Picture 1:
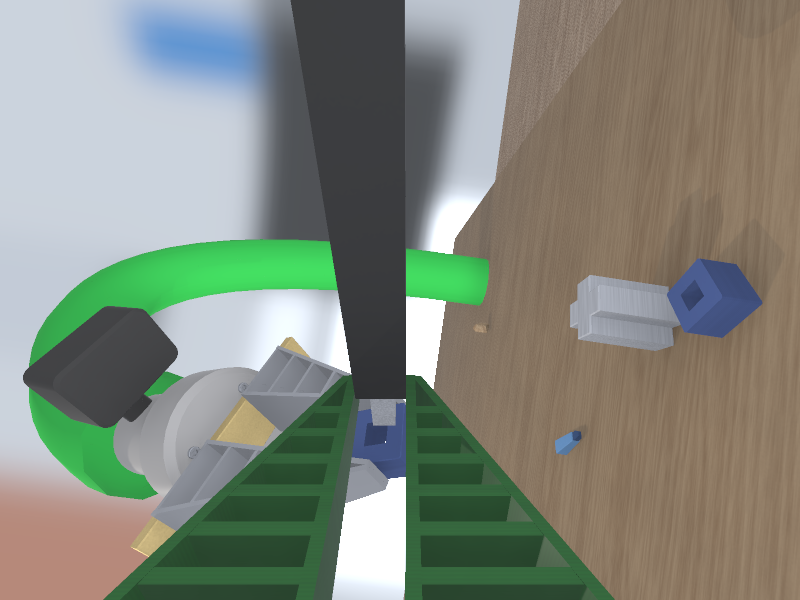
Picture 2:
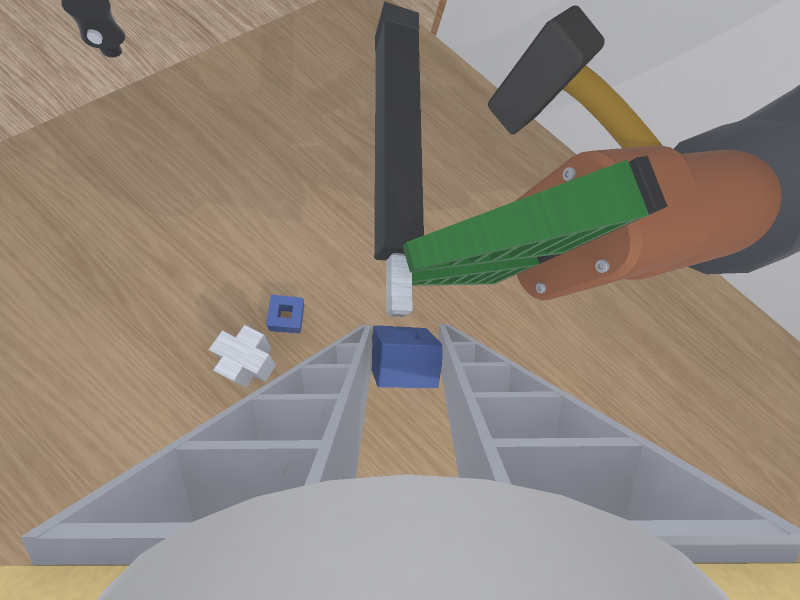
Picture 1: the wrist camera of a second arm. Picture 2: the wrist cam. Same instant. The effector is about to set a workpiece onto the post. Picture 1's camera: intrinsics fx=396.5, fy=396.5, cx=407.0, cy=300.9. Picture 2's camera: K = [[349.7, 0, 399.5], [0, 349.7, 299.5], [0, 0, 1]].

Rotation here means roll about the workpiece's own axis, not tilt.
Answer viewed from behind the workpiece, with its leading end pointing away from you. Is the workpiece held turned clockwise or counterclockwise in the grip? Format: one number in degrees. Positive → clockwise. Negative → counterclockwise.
14
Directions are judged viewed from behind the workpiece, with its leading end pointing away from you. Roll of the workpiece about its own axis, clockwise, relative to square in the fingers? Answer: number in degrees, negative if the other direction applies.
14
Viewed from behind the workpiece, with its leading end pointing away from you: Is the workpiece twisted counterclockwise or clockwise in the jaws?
clockwise
